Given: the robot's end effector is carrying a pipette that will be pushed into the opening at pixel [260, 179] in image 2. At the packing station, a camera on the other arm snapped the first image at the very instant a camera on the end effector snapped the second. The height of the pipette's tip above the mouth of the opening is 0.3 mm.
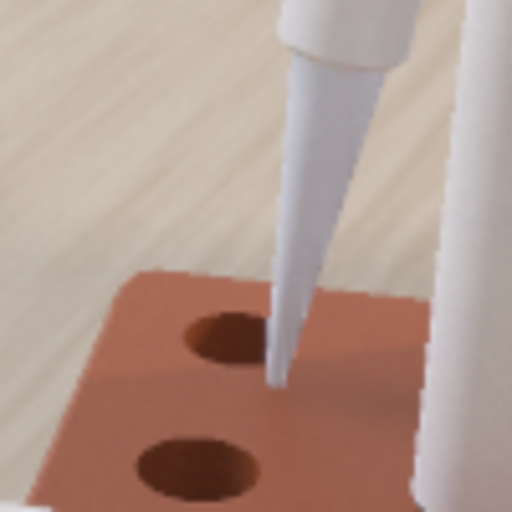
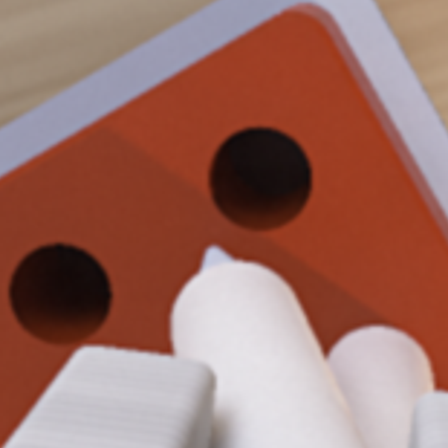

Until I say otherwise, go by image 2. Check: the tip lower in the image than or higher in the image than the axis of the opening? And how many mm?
9.2 mm lower
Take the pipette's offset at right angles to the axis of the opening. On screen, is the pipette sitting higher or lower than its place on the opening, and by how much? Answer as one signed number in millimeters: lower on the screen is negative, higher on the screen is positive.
-9.2 mm
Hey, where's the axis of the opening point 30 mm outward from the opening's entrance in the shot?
(243, 211)
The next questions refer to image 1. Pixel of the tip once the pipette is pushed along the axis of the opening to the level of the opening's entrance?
(273, 385)
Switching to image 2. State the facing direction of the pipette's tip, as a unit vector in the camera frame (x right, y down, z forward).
[-0.12, -0.26, 0.96]
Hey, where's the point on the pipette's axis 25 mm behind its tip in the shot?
(228, 299)
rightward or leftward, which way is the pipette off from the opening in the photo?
leftward
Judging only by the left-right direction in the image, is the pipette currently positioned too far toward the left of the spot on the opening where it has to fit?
Yes
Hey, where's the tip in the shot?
(214, 255)
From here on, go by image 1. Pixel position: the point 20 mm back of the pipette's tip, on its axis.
(309, 208)
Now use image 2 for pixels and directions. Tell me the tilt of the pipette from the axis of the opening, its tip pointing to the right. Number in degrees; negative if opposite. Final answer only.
-8
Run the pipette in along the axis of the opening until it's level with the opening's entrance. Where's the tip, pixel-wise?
(214, 254)
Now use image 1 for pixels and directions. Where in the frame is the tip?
(274, 383)
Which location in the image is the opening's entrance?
(239, 339)
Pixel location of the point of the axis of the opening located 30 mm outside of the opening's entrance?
(255, 83)
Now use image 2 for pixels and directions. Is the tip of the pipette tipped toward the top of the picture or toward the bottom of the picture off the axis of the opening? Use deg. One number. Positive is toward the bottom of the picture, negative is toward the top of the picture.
-3
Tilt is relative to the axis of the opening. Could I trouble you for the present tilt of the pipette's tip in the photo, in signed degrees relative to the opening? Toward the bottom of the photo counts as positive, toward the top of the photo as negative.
-3°
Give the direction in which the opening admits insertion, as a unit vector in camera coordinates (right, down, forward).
[0.02, -0.21, 0.98]
